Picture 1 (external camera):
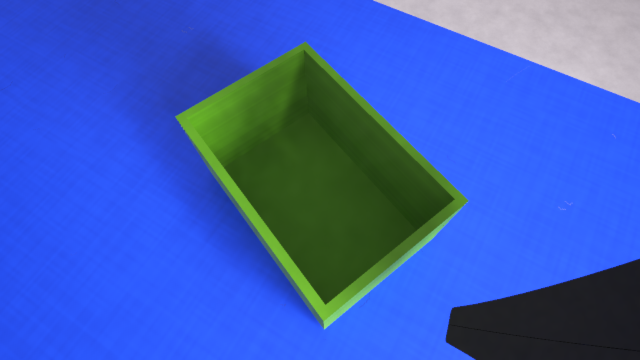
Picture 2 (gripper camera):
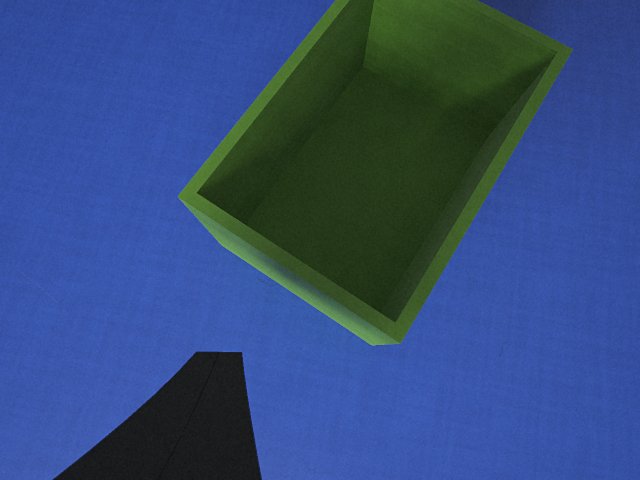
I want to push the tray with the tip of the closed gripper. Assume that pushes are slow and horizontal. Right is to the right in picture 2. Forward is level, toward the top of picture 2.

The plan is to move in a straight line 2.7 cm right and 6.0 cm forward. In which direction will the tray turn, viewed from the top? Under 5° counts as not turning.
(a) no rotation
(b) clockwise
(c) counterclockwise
b

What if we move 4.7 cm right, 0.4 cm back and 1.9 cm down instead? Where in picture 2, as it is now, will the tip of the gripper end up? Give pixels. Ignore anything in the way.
(379, 371)

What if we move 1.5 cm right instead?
(273, 359)

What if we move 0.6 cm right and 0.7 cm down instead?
(246, 357)

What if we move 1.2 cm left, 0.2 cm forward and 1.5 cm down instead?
(194, 352)

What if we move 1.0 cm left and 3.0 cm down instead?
(210, 357)

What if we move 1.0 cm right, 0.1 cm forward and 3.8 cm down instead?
(271, 353)

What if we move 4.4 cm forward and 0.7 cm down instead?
(234, 217)
